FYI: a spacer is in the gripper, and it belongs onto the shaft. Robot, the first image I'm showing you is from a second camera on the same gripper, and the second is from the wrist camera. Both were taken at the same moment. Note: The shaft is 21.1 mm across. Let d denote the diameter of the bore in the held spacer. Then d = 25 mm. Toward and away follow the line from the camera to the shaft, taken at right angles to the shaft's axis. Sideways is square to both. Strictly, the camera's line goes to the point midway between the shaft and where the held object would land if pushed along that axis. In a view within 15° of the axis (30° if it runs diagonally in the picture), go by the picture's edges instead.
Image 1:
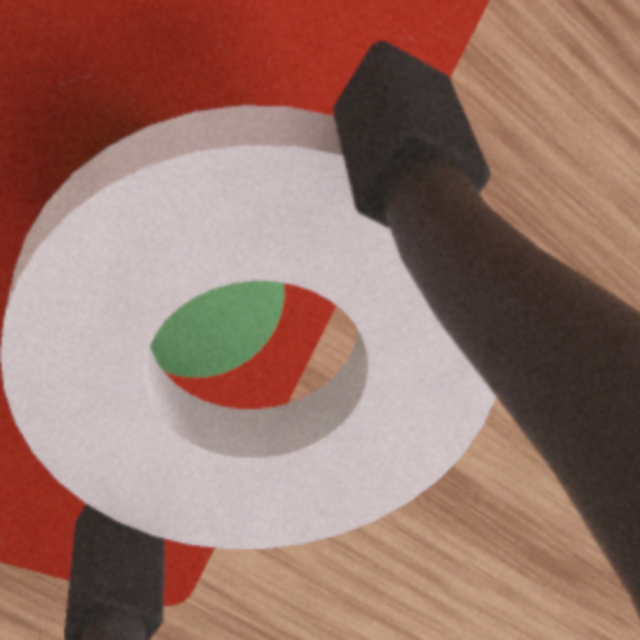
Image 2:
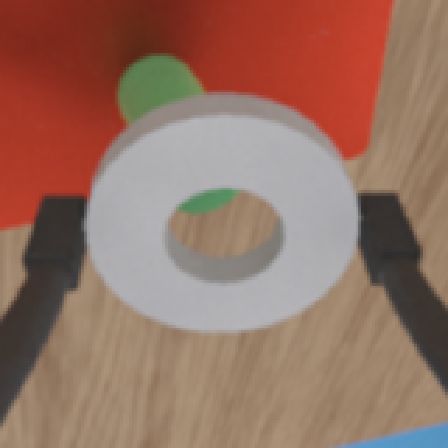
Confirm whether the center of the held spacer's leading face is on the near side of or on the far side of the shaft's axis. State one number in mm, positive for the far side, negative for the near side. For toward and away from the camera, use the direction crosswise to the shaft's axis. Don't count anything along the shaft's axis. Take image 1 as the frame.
3.1
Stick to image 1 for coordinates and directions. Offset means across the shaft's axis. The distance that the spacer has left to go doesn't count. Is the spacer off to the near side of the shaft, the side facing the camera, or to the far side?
far
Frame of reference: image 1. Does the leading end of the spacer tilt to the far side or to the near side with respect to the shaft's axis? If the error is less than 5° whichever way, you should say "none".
near side
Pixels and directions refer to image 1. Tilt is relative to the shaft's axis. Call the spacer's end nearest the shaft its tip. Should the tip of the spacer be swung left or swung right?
It should be swung left.
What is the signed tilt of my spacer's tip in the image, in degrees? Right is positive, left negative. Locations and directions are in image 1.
15°
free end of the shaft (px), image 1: [201, 298]
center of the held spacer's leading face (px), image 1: [253, 327]
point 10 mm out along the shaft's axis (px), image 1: [216, 326]
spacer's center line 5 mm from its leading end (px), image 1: [255, 352]
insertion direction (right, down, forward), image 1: [-0.24, -0.40, 0.88]
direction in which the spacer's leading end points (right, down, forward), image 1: [-0.07, -0.63, 0.77]
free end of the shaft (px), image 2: [205, 174]
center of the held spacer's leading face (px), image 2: [223, 212]
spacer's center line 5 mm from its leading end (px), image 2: [223, 226]
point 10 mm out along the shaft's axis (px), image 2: [220, 200]
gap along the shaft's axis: 8.5 mm
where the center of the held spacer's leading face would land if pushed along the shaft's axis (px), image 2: [210, 191]
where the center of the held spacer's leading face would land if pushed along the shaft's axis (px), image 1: [238, 303]
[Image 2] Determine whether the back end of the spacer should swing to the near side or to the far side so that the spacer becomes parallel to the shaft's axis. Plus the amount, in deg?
far side, 9°
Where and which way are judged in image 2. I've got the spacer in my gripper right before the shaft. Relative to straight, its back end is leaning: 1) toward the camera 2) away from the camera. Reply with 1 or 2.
1
